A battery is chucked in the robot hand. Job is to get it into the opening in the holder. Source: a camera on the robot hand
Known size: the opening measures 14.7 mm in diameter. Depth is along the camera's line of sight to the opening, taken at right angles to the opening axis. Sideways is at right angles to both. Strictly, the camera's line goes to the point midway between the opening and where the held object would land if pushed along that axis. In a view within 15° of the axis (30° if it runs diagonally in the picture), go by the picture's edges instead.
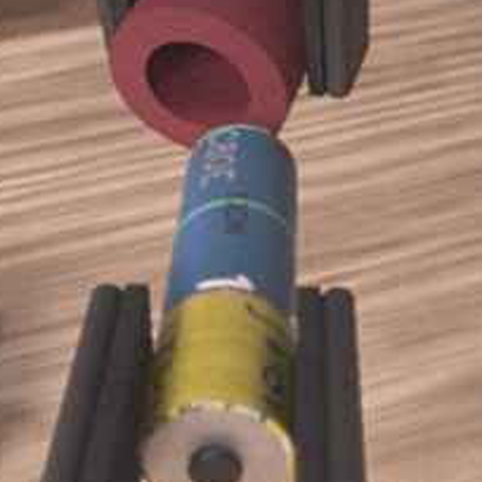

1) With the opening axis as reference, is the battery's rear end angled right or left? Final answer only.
right
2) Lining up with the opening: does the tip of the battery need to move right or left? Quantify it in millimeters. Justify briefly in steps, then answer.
Tip at [242, 171], opening at [197, 86]
Gap along the axis ≈ 7.5 mm
Pushed straight in, it lands at [260, 133]
Its miss has a component of 77.8 px right
Scale that way ≈ 7.58 px/mm
Offset = 77.8 / 7.58 = 10.3 mm
Answer: left, 10.3 mm
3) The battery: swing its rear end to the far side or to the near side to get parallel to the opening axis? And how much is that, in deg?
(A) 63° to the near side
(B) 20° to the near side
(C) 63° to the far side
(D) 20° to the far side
D
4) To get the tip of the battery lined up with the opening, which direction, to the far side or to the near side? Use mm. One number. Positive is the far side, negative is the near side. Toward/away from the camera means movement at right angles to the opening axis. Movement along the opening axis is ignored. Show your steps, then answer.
Tip at [242, 171], opening at [197, 86]
Gap along the axis ≈ 7.5 mm
Pushed straight in, it lands at [260, 133]
Its miss has a component of 13.3 px to the far side
Scale that way ≈ 5.16 px/mm
Offset = 13.3 / 5.16 = 2.6 mm
Answer: -2.6
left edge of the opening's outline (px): [146, 60]
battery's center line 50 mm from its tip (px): [215, 463]
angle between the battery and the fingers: 0°
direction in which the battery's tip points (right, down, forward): [-0.02, -0.54, 0.84]
